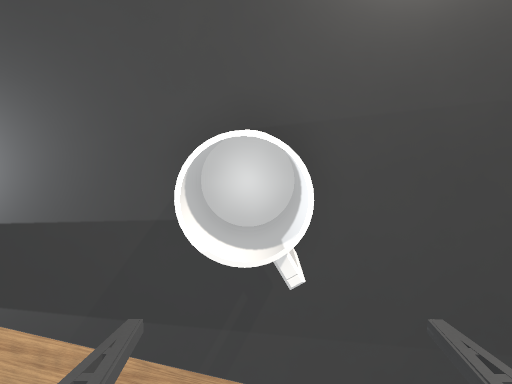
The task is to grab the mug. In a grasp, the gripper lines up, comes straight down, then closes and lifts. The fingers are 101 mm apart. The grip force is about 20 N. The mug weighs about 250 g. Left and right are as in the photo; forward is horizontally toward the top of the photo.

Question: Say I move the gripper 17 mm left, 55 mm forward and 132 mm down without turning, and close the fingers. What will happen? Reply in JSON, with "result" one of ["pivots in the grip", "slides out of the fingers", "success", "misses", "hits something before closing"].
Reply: {"result": "slides out of the fingers"}

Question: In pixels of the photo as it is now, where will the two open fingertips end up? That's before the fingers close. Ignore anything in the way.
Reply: (172, 149) and (322, 149)
